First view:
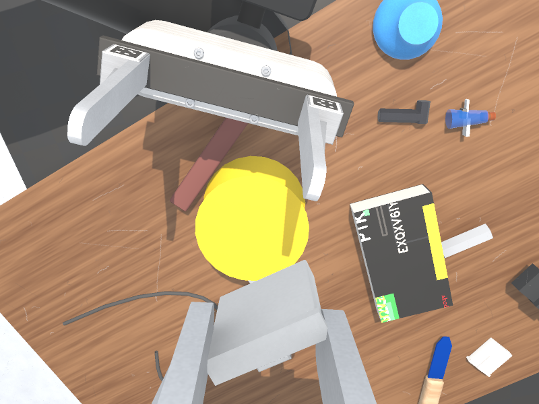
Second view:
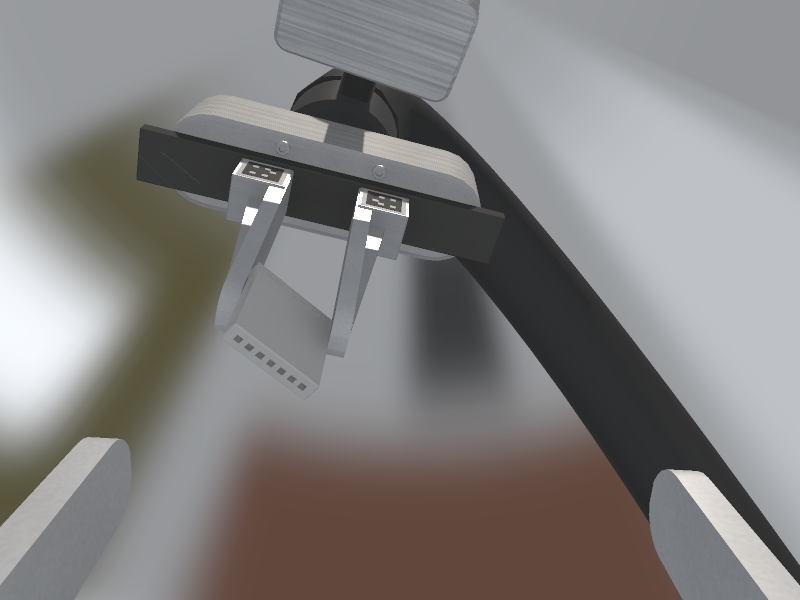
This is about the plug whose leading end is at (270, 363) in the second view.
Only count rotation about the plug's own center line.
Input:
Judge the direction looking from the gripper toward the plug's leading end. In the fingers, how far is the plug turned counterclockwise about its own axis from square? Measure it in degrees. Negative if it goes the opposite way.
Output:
30

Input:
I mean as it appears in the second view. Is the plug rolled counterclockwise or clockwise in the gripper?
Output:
Clockwise

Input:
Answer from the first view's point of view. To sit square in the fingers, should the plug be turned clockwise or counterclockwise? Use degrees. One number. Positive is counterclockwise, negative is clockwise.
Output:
-30
